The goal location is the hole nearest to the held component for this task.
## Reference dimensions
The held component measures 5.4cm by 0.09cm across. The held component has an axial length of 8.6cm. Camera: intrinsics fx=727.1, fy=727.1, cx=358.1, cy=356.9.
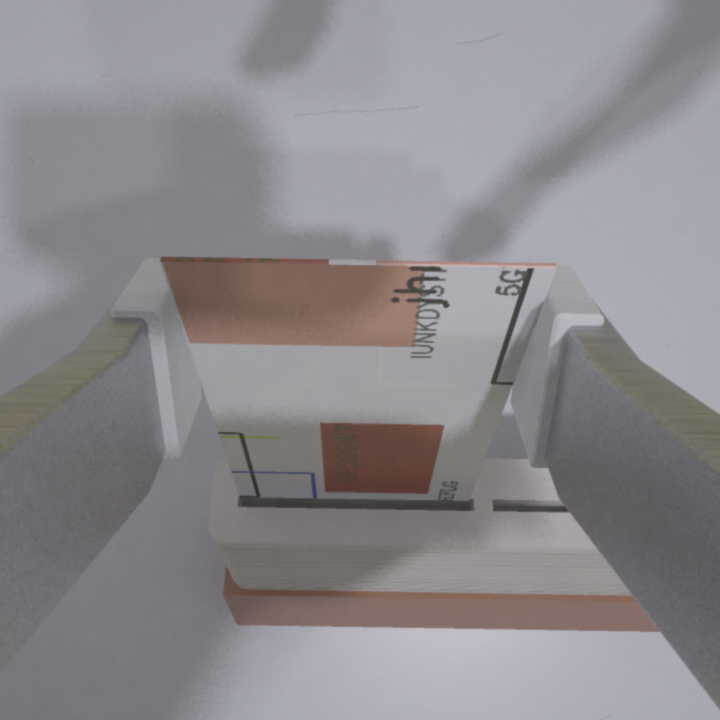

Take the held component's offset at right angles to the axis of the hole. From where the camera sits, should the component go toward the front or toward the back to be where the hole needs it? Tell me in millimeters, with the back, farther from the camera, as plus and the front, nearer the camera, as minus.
-0.8 mm

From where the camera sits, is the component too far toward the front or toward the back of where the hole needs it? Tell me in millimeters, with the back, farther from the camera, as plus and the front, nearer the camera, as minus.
+0.8 mm

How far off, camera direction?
0.8 mm too far from the camera.
